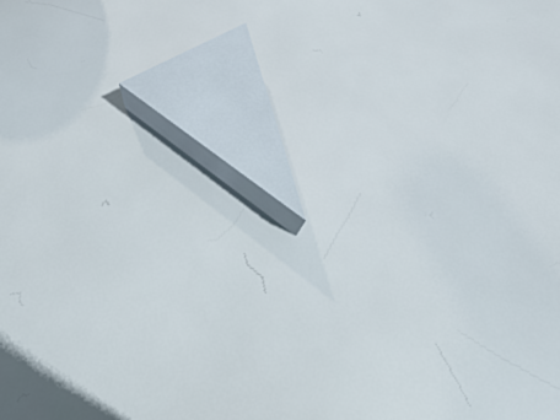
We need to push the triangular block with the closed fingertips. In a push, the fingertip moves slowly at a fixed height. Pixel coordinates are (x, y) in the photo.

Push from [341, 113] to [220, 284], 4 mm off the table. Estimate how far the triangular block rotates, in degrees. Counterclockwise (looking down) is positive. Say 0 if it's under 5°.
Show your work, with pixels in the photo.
In the photo, it goes mostly down.
The center of mass is at [219, 113]. Projected to the push's height, it's at [219, 120].
The push's line passes right of the center of mass.
Pushing down, right of the center of mass, turns it clockwise.
Answer: -32
